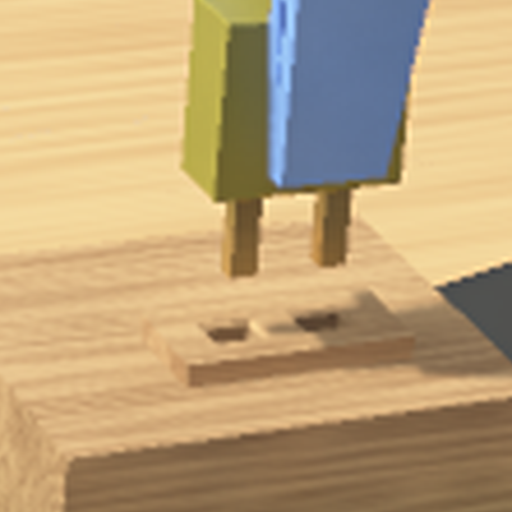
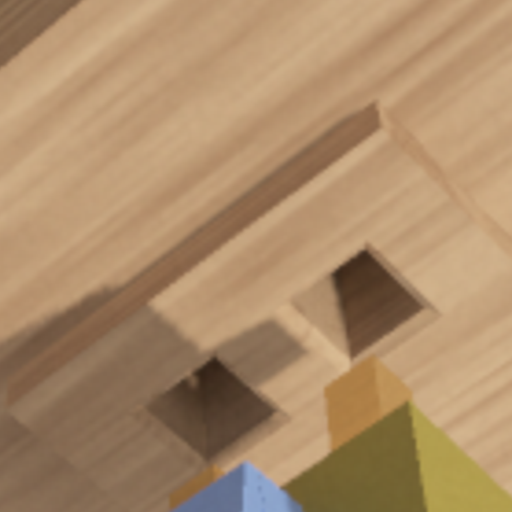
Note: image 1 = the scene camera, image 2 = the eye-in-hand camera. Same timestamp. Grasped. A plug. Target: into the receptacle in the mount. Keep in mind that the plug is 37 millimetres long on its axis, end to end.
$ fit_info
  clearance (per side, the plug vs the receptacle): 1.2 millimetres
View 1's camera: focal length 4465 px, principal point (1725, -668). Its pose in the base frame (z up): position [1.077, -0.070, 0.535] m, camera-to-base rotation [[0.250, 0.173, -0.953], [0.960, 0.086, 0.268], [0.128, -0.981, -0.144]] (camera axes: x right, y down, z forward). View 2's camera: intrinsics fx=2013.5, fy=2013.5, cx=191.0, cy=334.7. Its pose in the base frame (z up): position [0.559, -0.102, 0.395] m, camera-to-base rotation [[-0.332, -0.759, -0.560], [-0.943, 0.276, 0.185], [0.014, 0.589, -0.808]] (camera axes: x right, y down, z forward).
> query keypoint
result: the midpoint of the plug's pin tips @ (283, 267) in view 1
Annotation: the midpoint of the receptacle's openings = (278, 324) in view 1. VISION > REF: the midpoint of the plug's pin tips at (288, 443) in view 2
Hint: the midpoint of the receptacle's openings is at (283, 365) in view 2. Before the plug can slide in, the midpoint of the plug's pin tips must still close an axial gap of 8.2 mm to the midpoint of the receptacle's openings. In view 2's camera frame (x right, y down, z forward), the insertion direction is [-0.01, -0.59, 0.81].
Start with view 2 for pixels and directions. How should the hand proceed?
It's lined up and straight, so guide it straight in.
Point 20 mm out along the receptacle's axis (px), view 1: (291, 181)
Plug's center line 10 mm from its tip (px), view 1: (289, 195)
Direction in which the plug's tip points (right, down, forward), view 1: [-0.13, 0.98, 0.15]
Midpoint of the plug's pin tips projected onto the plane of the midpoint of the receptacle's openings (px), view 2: (281, 359)
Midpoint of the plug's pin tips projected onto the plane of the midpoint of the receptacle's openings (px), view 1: (278, 326)
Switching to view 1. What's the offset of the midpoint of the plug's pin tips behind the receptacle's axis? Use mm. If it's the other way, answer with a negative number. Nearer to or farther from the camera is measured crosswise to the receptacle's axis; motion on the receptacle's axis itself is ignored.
-0.5
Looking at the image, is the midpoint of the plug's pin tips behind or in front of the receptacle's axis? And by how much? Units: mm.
In front, 0.5 mm
